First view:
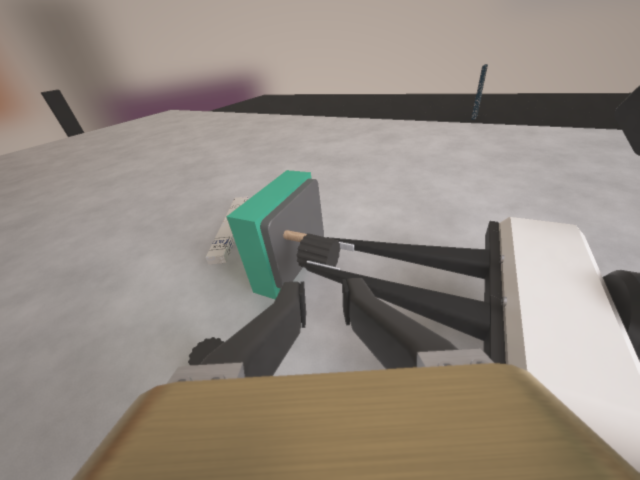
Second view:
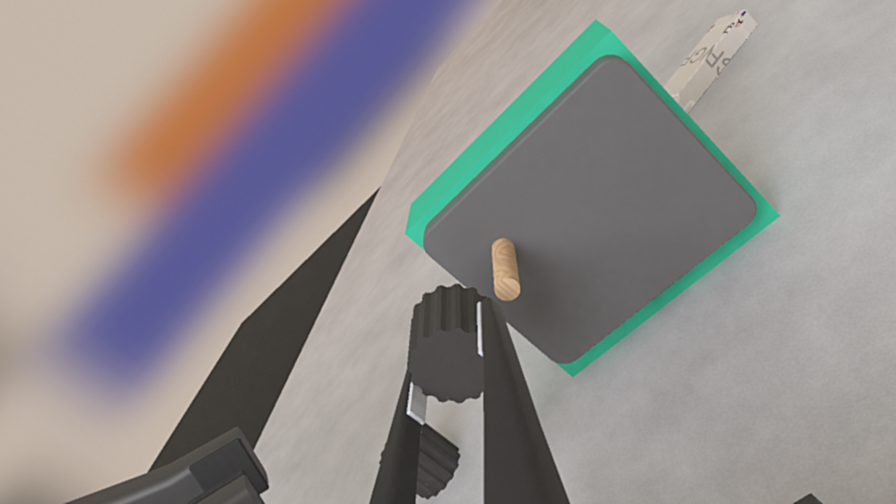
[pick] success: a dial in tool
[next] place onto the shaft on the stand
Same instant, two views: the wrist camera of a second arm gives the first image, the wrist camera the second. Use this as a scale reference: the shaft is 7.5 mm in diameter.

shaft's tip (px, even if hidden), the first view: (315, 240)
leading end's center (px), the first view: (305, 250)
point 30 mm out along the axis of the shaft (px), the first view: (351, 247)
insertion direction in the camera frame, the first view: [-0.90, -0.18, 0.40]
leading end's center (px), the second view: (453, 319)
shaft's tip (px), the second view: (507, 289)
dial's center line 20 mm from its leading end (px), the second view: (454, 360)
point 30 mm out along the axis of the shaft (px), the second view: (513, 347)
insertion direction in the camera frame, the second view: [0.03, -0.43, 0.90]
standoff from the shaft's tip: 0.7 mm
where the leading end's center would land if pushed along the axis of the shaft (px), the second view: (453, 318)
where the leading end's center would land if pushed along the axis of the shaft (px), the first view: (304, 249)
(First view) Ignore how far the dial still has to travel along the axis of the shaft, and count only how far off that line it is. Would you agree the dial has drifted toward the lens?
Yes
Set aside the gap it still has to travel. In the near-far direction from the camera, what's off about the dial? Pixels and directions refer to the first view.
It's too near the camera.
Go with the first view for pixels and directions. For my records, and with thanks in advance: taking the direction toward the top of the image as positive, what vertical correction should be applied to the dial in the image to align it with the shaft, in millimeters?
+8.7 mm
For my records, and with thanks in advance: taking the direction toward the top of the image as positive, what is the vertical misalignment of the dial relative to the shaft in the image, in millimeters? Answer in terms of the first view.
-8.7 mm
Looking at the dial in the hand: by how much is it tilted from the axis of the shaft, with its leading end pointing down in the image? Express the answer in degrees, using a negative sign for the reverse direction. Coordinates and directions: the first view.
-2
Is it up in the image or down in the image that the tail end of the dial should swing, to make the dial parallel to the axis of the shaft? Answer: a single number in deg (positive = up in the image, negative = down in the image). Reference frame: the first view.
2
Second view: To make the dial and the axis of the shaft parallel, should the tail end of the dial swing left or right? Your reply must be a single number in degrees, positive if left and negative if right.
1
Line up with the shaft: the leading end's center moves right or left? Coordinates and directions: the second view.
right
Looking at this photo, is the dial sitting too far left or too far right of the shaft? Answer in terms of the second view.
It's sitting too far left.
